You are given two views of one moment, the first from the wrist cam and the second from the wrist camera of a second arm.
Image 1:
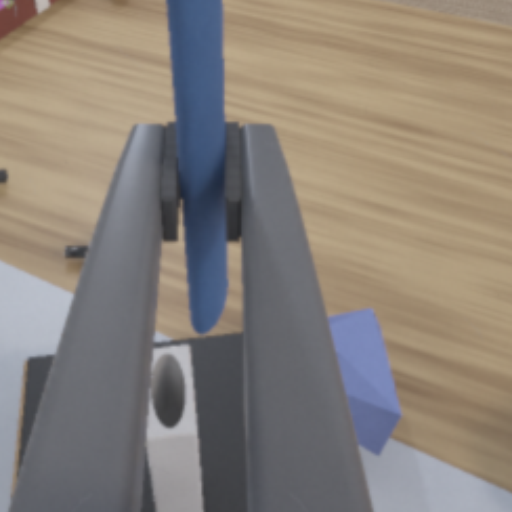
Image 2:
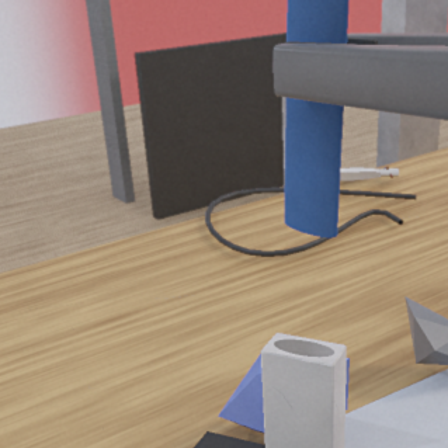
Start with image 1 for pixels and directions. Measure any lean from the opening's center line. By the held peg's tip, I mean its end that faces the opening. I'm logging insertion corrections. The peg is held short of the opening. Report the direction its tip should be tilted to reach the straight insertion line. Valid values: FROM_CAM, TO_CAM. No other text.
TO_CAM
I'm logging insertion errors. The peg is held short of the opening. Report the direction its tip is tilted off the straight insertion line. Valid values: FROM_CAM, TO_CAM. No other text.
FROM_CAM
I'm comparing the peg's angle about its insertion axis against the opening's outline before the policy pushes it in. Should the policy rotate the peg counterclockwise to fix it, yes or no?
Yes.
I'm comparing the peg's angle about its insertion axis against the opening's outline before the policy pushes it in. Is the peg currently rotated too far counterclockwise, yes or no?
No.
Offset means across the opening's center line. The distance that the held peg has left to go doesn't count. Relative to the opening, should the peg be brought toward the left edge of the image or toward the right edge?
It should be brought toward the left edge.
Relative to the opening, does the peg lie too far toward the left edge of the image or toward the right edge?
It lies too far toward the right edge.
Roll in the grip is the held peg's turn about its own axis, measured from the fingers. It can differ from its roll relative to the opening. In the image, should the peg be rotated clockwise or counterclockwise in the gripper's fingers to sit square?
counterclockwise
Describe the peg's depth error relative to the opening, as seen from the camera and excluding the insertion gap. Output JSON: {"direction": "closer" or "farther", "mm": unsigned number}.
{"direction": "farther", "mm": 2}
